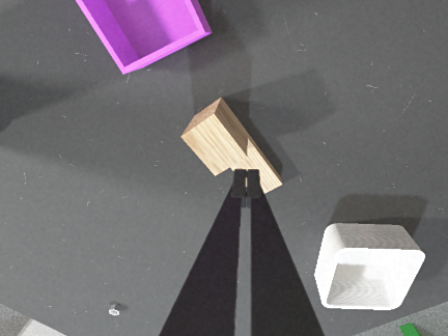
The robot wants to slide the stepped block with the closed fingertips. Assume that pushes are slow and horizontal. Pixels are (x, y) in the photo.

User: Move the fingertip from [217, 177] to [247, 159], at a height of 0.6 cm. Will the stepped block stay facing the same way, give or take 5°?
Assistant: No.
